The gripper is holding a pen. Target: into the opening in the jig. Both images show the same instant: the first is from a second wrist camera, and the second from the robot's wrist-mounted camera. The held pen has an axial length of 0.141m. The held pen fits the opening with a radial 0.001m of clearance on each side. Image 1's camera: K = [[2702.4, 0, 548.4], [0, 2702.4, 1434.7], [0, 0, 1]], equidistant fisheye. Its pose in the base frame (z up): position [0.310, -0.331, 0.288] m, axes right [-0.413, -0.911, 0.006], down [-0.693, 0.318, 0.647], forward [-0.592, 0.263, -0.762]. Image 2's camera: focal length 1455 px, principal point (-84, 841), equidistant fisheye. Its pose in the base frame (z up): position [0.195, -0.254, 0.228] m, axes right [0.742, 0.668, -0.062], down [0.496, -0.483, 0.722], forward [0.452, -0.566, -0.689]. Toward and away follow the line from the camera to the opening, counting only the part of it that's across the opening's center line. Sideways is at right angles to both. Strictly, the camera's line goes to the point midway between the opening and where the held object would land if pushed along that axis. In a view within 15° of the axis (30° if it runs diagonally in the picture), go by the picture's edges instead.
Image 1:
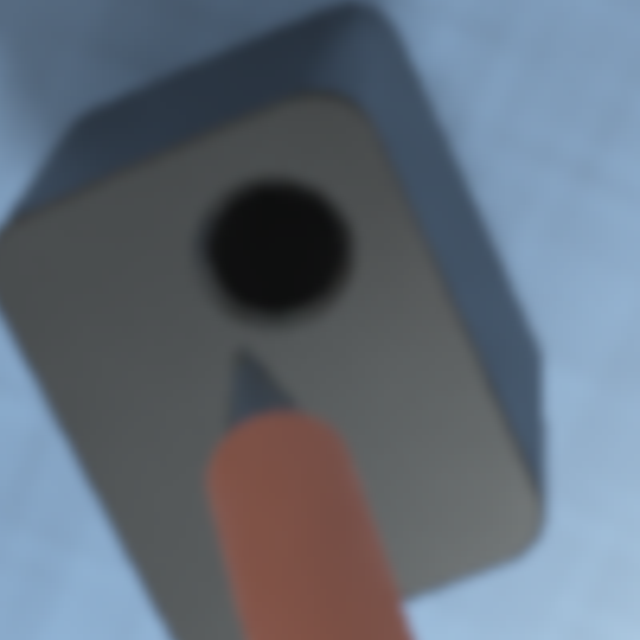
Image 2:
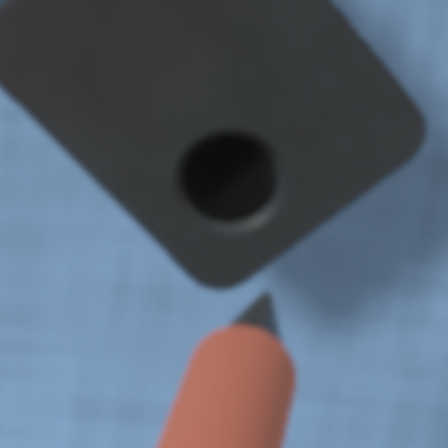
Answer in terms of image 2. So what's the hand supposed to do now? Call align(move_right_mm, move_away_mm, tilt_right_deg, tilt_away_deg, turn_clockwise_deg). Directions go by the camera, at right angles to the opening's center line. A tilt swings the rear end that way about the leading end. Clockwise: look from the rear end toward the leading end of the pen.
align(0.4, -1.0, 12, 8, 0)
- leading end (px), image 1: (242, 352)
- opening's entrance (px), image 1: (273, 253)
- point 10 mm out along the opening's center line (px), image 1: (263, 283)
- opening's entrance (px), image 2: (230, 182)
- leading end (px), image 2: (266, 295)
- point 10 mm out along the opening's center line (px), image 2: (240, 209)
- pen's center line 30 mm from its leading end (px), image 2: (232, 409)
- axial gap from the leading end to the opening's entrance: 33.4 mm
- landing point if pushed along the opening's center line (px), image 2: (230, 189)
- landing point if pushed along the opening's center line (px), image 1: (277, 243)
